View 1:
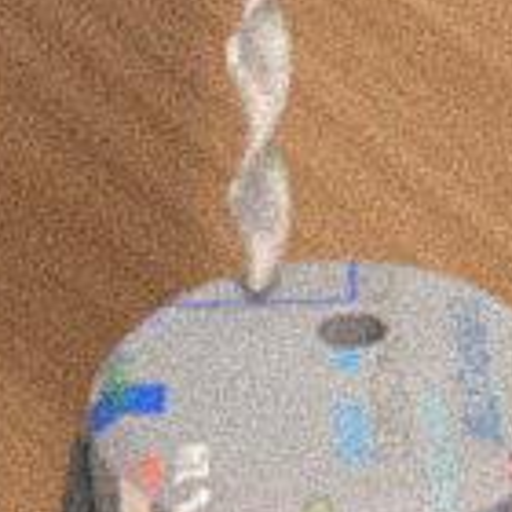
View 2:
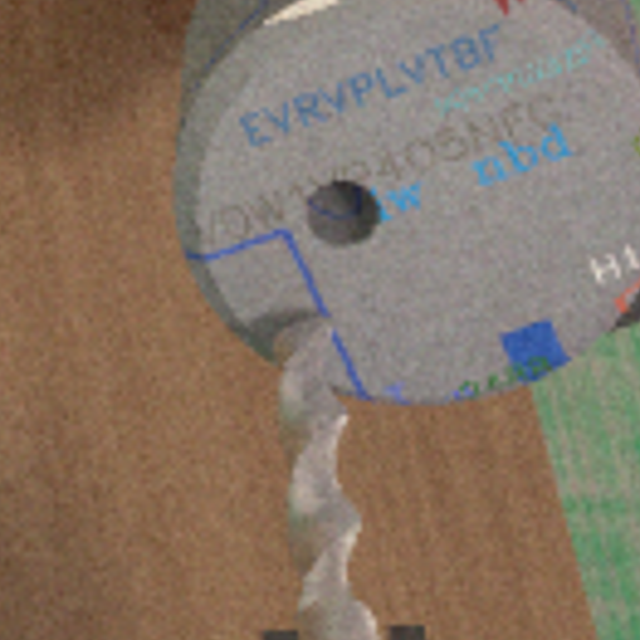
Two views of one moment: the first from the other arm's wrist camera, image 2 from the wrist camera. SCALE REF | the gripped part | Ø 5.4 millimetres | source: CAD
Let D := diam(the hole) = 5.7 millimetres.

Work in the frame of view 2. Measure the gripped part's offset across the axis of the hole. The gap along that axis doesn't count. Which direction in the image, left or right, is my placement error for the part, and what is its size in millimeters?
Left, 3.1 mm

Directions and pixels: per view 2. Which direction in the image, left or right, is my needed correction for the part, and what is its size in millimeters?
Right, 3.1 mm

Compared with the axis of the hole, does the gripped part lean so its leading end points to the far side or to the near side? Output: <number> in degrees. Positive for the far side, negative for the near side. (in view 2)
3

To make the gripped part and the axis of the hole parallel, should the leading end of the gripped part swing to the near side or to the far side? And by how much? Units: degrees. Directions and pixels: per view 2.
near side, 3°

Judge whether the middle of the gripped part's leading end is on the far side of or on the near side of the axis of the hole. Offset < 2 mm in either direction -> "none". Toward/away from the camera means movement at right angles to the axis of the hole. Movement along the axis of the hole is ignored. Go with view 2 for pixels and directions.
far side
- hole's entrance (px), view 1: [351, 328]
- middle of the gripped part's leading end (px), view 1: [257, 272]
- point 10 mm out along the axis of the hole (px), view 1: [348, 218]
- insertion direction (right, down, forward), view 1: [0.03, 0.96, 0.26]
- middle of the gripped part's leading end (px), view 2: [304, 334]
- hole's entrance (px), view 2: [341, 214]
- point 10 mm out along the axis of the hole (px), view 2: [343, 286]
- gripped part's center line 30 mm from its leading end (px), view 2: [328, 563]
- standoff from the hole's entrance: 1.9 mm
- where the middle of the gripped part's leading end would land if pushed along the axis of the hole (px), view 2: [303, 321]
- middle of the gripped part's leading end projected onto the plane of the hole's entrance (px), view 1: [258, 292]

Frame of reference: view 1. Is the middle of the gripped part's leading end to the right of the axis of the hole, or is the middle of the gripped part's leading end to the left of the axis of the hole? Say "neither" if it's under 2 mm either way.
left

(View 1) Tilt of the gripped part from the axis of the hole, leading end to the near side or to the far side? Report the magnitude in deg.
far side, 4°

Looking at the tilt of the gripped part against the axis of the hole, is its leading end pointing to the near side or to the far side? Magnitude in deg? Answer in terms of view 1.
far side, 4°
